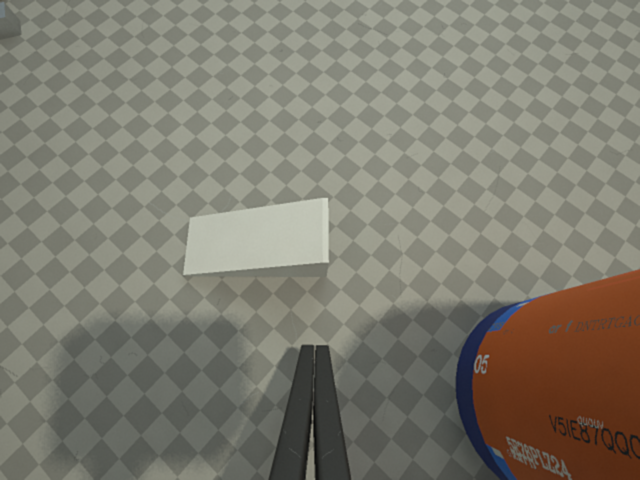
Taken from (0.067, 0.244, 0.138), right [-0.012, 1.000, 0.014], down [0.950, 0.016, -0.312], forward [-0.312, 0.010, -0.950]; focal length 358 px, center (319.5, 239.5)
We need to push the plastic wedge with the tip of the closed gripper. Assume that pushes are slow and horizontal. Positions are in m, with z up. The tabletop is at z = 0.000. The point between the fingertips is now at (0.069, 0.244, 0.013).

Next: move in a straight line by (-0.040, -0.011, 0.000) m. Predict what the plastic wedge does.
It slides, and turns counterclockwise by about 15° (seen from above).
